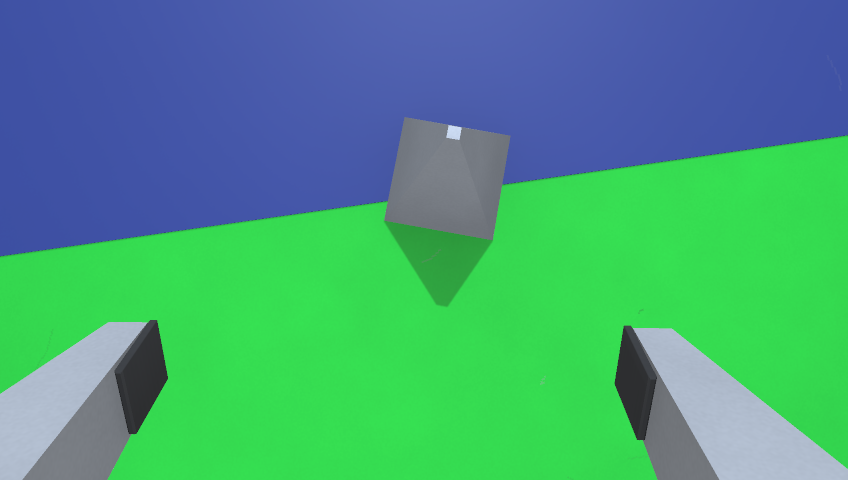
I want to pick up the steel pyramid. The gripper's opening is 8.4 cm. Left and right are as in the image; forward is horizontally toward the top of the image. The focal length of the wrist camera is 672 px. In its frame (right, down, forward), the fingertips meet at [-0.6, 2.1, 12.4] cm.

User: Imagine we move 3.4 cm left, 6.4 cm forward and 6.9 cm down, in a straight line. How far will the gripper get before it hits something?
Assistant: About 8.7 cm

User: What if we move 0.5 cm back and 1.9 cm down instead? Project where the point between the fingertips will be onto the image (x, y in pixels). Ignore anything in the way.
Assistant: [394, 377]

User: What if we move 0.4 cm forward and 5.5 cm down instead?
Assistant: [400, 336]
